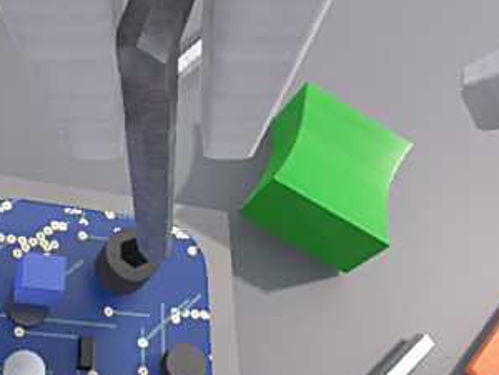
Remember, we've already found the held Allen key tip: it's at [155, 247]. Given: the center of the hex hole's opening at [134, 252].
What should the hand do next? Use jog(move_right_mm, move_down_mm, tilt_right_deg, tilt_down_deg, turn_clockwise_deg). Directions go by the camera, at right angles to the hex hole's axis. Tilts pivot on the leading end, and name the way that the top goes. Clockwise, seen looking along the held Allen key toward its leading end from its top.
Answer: jog(-1.1, -1.8, 21, -6, -17)
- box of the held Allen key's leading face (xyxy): [139, 232, 171, 262]
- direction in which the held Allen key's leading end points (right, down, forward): [0.00, 0.33, 0.94]
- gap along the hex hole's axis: 7 mm
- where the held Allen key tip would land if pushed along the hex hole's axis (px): [140, 264]
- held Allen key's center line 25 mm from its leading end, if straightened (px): [224, 168]
